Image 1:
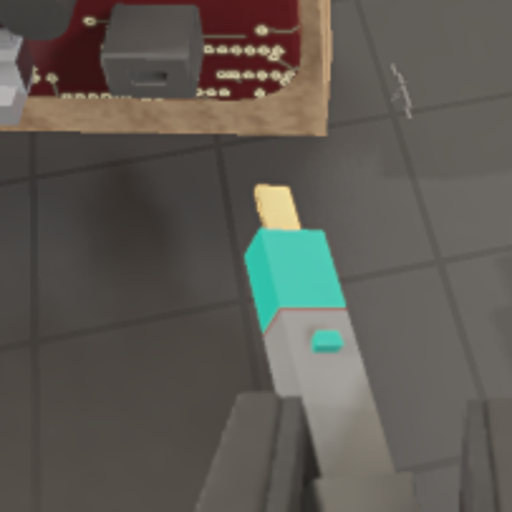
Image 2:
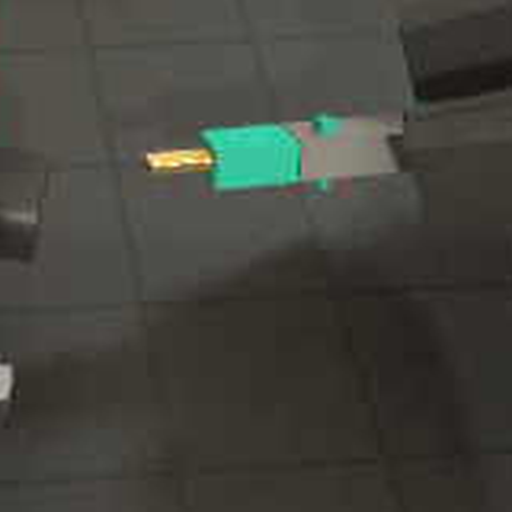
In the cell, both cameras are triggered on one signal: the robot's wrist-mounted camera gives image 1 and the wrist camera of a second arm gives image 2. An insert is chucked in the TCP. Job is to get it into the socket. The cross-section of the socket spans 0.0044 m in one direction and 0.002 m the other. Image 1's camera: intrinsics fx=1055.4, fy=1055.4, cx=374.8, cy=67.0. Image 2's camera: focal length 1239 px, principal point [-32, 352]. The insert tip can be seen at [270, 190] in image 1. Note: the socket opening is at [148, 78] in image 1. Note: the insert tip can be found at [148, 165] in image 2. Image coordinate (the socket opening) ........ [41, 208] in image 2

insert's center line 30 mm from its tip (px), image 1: [341, 459]
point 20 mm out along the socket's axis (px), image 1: [113, 233]
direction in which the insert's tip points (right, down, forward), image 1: [-0.27, -0.70, 0.66]
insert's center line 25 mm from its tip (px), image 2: [364, 145]
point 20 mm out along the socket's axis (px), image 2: [236, 233]
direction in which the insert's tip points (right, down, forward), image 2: [-0.99, 0.10, -0.07]
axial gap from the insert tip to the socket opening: 10.6 mm
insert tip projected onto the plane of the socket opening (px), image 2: [54, 153]
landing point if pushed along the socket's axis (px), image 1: [278, 114]

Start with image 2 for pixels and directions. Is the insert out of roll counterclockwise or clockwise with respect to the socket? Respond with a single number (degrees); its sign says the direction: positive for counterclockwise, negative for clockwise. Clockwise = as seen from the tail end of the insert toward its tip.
-25

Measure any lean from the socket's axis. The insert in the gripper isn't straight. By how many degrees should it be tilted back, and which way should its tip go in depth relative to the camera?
12°, tip away from the camera

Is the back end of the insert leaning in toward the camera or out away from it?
away

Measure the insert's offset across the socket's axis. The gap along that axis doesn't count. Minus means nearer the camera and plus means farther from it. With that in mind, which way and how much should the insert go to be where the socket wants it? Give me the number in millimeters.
-13.6 mm

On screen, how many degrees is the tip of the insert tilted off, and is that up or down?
12°, down

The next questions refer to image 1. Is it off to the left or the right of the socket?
right
